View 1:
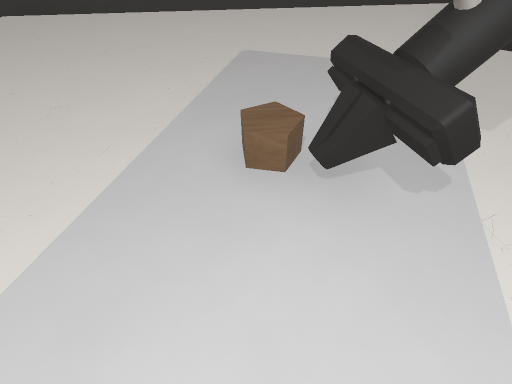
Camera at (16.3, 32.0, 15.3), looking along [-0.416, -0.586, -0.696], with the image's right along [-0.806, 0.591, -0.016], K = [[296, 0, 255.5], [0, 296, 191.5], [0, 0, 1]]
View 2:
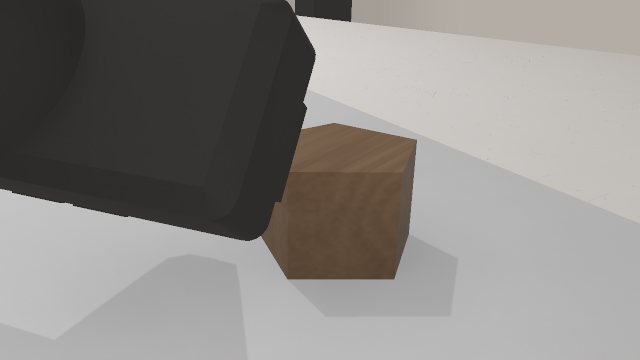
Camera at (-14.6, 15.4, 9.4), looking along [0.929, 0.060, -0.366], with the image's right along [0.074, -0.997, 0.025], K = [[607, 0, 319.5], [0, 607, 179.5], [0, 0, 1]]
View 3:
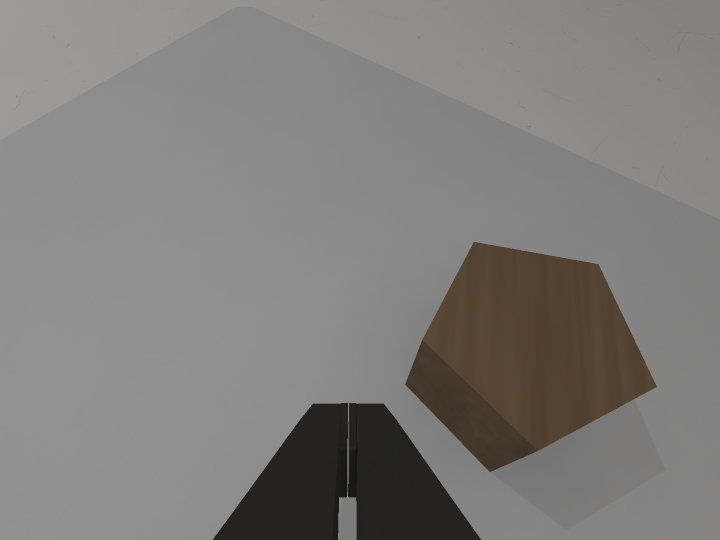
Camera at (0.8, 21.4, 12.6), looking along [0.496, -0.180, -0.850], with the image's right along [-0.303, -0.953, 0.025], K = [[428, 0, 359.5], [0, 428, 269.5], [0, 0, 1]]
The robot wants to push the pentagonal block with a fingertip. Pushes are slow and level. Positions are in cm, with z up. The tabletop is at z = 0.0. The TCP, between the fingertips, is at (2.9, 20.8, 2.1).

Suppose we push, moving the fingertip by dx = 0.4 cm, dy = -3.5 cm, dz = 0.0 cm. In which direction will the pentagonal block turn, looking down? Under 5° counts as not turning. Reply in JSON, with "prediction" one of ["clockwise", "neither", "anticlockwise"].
{"prediction": "neither"}

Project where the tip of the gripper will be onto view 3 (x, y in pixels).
(475, 368)

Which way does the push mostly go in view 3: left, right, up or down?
right

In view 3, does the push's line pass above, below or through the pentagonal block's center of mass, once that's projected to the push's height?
Through it

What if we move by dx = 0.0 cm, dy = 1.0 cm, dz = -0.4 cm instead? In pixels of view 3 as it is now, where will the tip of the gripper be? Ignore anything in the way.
(308, 441)
